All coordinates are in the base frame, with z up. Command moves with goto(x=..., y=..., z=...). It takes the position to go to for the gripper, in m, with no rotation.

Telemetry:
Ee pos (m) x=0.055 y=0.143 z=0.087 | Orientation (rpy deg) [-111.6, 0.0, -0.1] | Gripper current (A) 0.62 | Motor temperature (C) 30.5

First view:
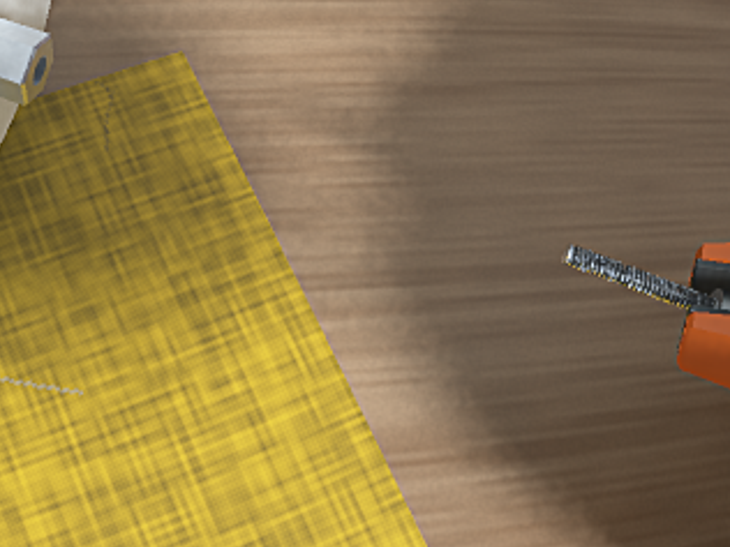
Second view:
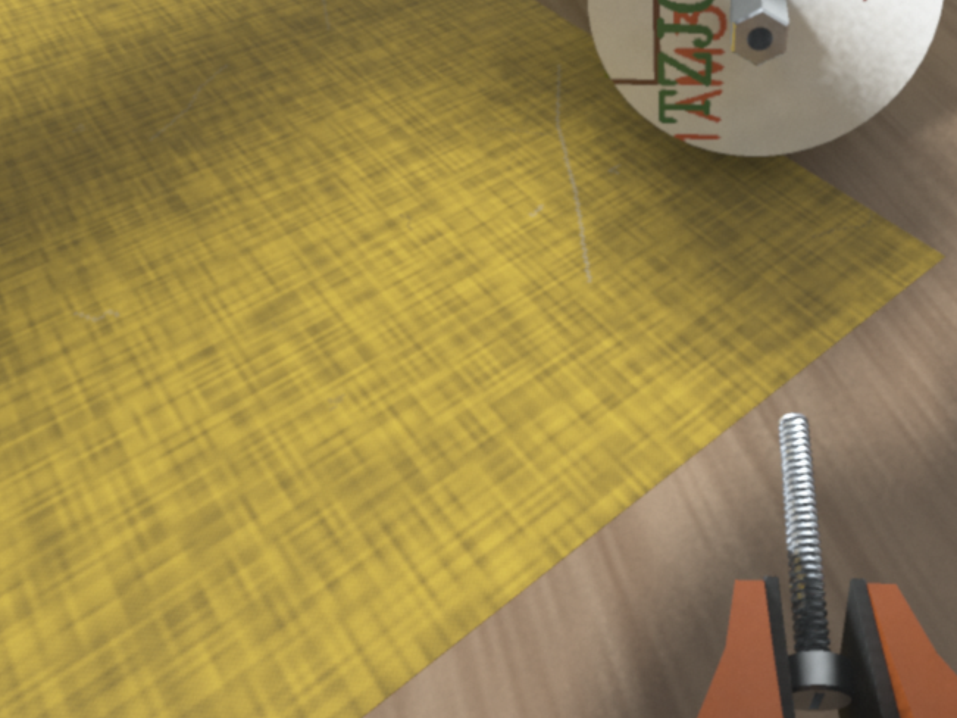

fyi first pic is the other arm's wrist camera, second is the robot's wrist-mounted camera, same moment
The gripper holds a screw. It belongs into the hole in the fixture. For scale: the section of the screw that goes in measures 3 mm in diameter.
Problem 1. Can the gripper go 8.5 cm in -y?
goto(x=0.055, y=0.058, z=0.087)
